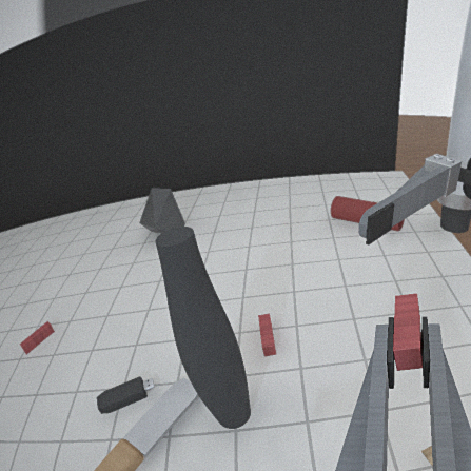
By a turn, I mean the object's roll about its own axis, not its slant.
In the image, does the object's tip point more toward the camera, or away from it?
Away
